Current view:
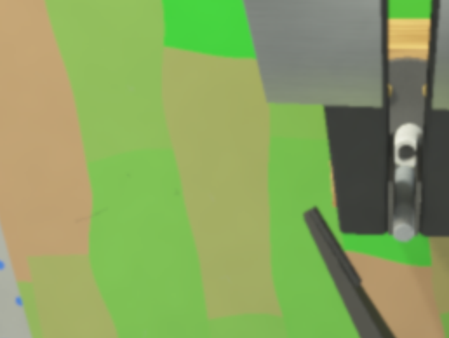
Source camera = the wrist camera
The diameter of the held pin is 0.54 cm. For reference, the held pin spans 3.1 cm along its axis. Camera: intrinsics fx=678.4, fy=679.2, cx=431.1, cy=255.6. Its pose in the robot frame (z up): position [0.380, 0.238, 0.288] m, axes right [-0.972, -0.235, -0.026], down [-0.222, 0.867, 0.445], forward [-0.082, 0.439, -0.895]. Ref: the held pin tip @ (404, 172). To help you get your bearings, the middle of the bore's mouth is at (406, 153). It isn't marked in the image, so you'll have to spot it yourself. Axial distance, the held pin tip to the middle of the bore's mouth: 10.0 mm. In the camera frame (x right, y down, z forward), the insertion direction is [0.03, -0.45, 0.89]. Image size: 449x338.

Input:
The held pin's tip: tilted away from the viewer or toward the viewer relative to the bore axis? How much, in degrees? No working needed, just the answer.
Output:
9° toward
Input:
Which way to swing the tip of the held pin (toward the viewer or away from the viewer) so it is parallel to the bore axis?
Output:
Away
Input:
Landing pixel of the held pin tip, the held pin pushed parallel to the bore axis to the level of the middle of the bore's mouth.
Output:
(406, 161)
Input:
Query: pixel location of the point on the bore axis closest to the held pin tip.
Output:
(404, 164)
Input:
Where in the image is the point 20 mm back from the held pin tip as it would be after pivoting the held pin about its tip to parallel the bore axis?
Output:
(400, 198)
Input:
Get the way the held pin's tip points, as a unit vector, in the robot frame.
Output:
[0.09, -0.16, -0.98]
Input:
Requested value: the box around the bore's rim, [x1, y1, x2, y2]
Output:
[397, 144, 416, 162]
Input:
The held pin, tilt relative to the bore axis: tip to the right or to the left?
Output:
Left
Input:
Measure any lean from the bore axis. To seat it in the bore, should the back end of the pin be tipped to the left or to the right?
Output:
left
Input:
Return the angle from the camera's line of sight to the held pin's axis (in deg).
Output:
30
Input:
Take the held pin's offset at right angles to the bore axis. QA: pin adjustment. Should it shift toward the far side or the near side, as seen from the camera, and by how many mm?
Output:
Near side, 2.5 mm
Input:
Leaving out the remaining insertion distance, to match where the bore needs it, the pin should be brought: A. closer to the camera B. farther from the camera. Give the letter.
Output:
A
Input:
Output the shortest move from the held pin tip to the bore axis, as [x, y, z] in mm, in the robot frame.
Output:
[0.6, -2.5, 0.0]
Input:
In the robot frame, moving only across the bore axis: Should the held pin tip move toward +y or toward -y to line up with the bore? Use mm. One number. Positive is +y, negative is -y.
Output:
-2.5
